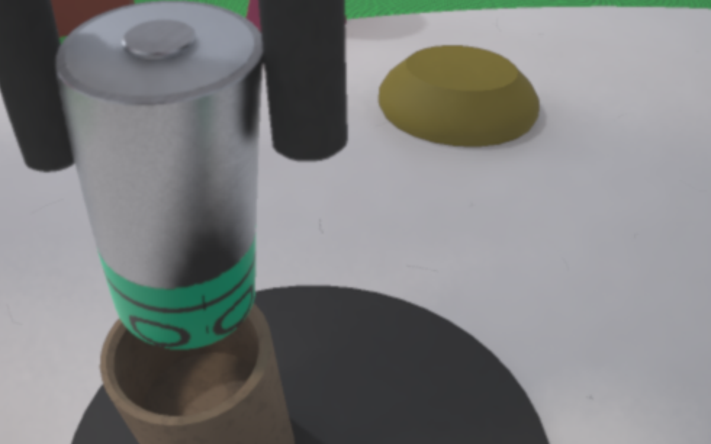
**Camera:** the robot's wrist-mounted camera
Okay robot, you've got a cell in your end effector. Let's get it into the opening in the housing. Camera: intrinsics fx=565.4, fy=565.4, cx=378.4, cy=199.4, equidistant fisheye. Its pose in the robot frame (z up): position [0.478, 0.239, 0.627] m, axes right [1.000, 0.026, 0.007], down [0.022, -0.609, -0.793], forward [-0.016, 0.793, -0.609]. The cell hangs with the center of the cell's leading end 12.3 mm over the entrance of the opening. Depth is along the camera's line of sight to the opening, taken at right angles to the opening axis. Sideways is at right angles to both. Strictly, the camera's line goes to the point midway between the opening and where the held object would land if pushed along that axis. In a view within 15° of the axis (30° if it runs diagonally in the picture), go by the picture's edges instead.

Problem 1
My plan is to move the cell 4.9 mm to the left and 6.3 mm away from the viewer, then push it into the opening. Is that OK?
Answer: No. That move goes the wrong way. Tilt the cell's back end 5° to the left and 10° away from the viewer, pivoting on its bottom. Move the cell 4.9 mm to the left and 6.3 mm toward the viewer. Then push it straight in.
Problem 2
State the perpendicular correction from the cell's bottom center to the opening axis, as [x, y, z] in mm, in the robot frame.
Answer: [-1.0, -7.9, 0.0]
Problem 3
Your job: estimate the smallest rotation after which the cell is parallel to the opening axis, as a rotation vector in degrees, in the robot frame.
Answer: [-5, -9, 0]
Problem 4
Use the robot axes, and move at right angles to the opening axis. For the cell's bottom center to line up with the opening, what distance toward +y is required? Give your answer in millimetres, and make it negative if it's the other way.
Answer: -7.9
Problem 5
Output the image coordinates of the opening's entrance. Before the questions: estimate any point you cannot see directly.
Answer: (183, 347)
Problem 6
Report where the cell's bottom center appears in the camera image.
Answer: (183, 287)
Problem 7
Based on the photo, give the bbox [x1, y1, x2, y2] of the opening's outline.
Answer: [111, 292, 258, 412]
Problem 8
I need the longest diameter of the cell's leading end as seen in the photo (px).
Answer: 142 px
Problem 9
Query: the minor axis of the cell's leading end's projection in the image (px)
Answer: 116 px
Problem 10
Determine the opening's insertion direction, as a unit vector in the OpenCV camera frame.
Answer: [-0.01, 0.79, 0.61]
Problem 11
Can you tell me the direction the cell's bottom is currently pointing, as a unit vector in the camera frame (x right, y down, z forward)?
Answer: [-0.17, 0.72, 0.68]
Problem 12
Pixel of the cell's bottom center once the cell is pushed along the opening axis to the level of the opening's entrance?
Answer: (195, 322)
